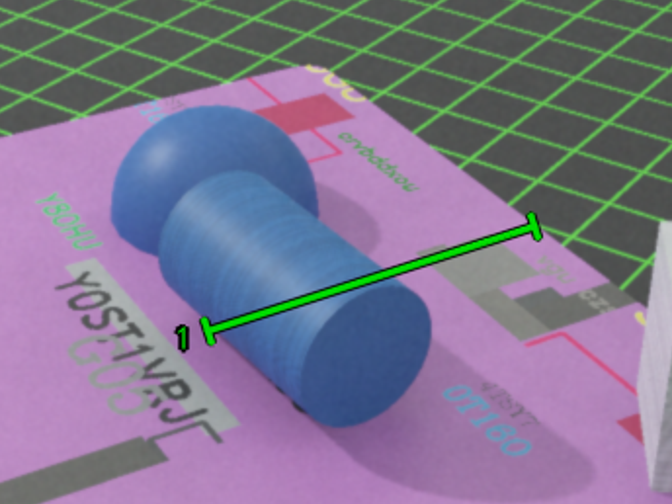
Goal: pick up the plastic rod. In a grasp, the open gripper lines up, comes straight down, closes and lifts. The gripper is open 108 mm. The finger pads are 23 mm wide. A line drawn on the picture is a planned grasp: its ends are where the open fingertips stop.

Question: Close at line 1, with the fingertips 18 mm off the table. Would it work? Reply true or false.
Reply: true
